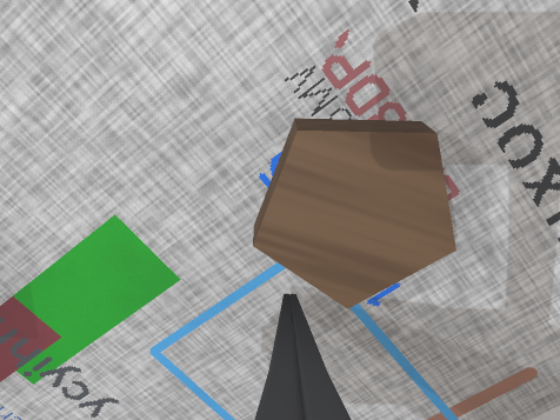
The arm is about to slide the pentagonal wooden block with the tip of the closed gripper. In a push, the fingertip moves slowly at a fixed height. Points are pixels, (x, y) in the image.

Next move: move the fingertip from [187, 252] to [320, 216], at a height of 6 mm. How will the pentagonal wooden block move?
It slides along with almost no turn.
